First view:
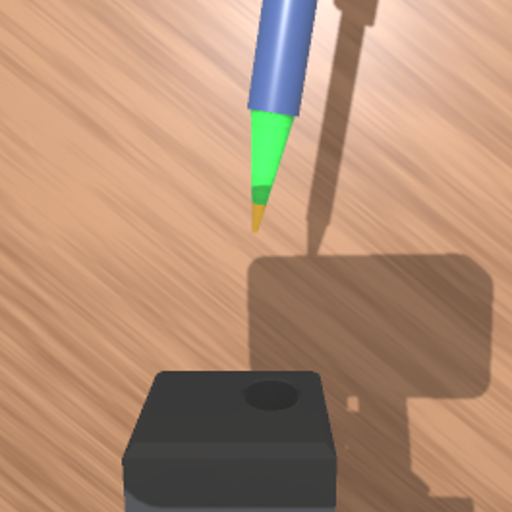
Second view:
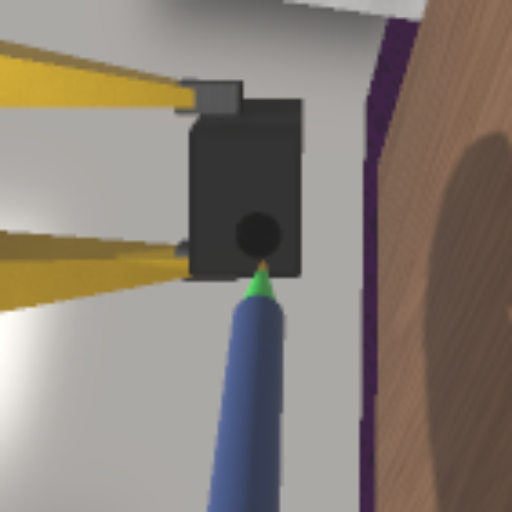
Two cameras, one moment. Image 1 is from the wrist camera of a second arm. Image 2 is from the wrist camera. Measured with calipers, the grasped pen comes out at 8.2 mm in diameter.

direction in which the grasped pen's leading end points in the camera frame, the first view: [-0.15, 0.97, 0.18]
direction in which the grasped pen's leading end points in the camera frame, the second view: [0.00, -0.23, 0.97]
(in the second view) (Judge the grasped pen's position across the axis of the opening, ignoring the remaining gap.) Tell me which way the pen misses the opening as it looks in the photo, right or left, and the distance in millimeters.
Right, 2 millimeters
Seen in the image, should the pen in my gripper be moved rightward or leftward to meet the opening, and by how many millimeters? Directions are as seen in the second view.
Leftward, 2 mm
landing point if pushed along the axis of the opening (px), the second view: (268, 222)
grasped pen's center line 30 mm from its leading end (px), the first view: (283, 41)
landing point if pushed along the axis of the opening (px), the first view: (255, 386)
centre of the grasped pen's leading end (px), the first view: (254, 232)
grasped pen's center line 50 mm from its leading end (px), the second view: (248, 442)
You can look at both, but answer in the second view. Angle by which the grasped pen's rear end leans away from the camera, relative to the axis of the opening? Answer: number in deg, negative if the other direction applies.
8.5
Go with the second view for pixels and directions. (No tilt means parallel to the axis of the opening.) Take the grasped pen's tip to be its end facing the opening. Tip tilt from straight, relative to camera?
8.5° toward the camera.
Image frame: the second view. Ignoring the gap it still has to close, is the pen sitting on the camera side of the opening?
Yes
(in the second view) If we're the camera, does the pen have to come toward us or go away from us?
away from us
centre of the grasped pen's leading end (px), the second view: (262, 263)
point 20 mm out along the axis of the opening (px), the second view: (253, 265)
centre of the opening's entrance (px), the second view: (258, 235)
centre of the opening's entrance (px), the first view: (271, 393)
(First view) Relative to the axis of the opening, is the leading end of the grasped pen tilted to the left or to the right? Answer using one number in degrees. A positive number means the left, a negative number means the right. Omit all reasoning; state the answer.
8.6
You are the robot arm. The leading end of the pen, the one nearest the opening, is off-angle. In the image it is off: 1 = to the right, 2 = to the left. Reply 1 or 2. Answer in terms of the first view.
2
